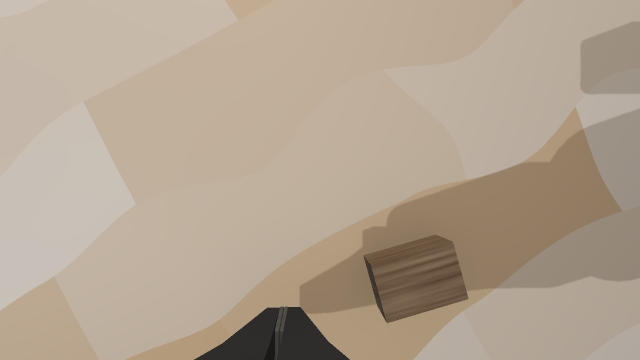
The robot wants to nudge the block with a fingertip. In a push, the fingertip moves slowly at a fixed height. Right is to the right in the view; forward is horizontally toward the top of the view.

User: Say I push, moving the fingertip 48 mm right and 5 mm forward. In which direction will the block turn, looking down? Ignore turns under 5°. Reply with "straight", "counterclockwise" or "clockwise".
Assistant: counterclockwise
